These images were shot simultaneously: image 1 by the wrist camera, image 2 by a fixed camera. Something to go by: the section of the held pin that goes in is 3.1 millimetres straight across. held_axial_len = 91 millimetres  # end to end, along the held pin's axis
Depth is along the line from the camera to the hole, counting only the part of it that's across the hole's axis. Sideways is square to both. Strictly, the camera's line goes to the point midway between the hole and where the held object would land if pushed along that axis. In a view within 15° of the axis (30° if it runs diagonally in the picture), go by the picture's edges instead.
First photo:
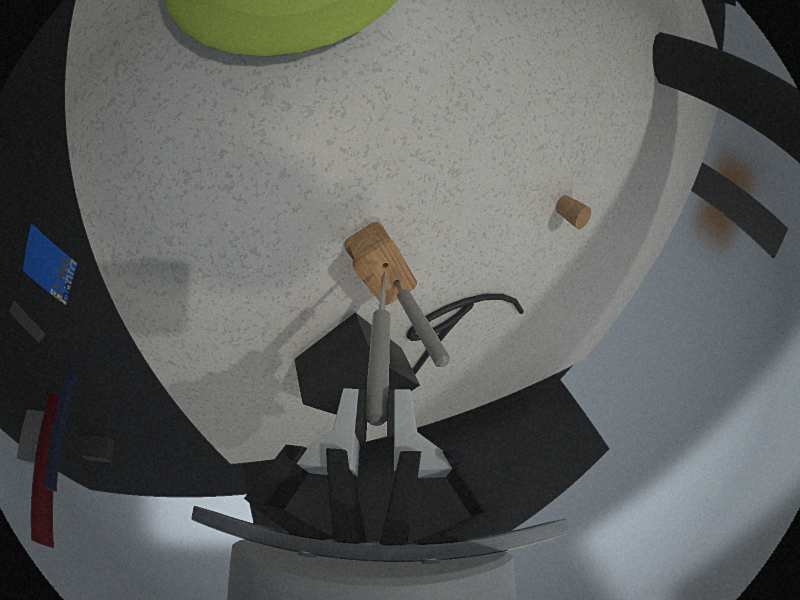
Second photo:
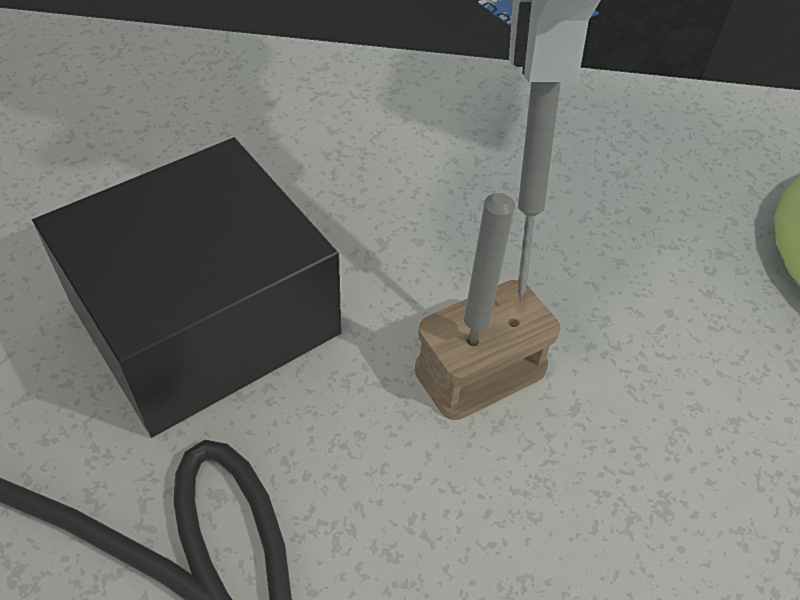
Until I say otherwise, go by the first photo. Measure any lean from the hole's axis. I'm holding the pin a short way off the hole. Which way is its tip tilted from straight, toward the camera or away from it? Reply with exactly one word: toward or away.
away
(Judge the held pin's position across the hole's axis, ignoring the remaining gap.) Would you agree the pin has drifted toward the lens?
Yes
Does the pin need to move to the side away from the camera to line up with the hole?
Yes
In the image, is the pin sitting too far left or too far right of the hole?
Left
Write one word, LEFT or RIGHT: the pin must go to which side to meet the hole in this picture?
RIGHT
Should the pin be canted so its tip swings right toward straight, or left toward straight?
Left
